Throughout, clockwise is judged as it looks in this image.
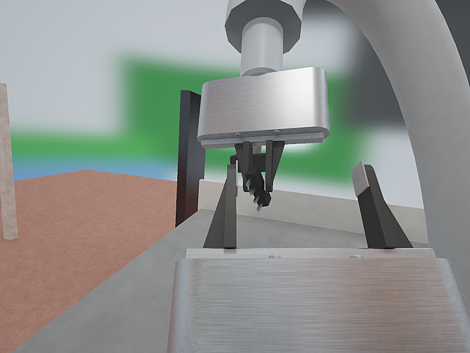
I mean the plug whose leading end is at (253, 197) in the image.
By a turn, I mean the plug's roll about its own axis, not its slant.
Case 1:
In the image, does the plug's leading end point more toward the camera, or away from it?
toward

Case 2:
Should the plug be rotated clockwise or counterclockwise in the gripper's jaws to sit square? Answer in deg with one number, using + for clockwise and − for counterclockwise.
15.8
